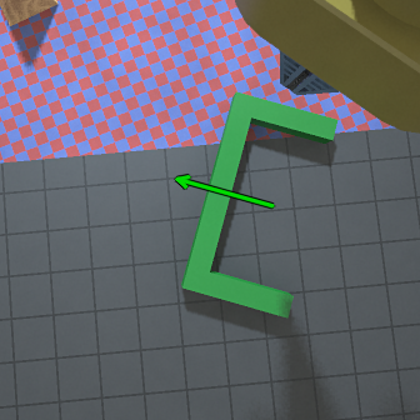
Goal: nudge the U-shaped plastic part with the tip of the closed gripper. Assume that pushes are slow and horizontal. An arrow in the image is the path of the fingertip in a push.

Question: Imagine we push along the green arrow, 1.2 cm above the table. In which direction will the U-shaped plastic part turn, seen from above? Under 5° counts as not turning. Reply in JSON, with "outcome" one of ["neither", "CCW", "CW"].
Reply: {"outcome": "neither"}
